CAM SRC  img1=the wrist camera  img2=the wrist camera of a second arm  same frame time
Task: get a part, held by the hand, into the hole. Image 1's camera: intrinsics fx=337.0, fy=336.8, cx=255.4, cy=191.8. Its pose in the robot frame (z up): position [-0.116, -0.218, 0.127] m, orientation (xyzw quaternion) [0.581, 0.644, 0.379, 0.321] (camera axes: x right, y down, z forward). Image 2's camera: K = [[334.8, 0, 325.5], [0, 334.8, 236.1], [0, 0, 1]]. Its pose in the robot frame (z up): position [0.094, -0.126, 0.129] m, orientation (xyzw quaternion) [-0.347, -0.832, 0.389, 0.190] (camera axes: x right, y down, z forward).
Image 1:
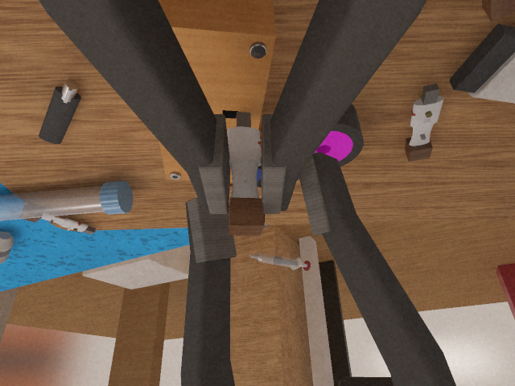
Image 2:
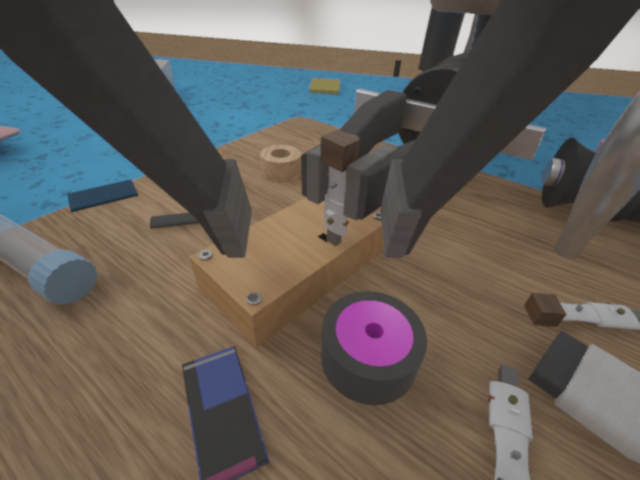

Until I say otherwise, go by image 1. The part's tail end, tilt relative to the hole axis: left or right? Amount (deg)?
Right, 1 degree
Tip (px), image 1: (243, 115)
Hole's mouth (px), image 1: (230, 114)
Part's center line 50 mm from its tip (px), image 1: (245, 218)
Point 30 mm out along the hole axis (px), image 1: (229, 170)
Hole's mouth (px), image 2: (324, 237)
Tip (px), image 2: (333, 242)
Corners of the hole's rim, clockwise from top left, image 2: (317, 236), (323, 232), (332, 238), (326, 242)
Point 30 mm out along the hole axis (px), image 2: (327, 185)
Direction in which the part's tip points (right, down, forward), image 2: [-0.03, 0.76, 0.65]
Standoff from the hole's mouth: 0.3 mm
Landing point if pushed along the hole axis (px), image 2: (333, 242)
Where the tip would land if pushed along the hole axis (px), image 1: (243, 114)
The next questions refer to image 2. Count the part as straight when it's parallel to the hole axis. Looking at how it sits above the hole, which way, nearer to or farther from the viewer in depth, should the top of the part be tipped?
Away from the viewer
